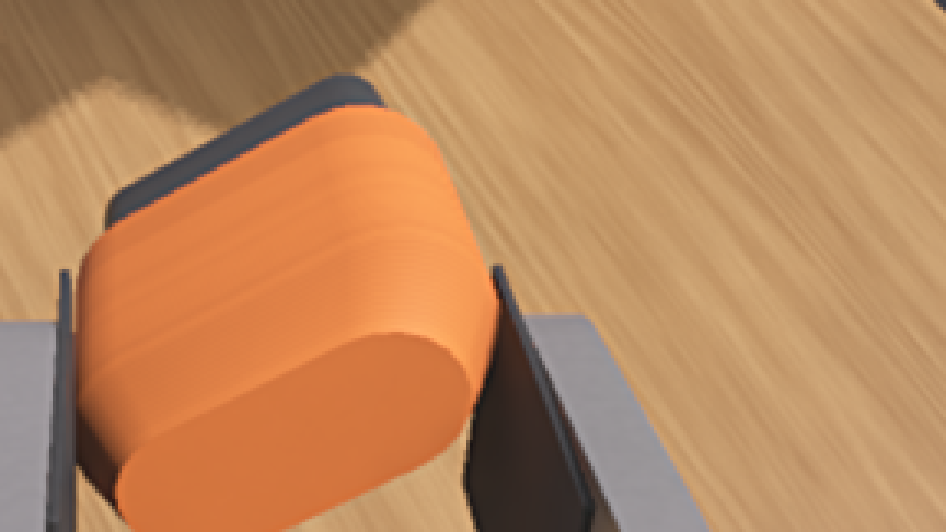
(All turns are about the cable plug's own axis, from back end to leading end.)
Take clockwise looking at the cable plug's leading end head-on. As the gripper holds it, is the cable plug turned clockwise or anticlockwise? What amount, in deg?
31 degrees clockwise
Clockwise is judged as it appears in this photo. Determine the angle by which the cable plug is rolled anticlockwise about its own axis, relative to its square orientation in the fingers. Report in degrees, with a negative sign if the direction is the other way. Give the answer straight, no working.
31
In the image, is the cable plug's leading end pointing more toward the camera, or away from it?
Away
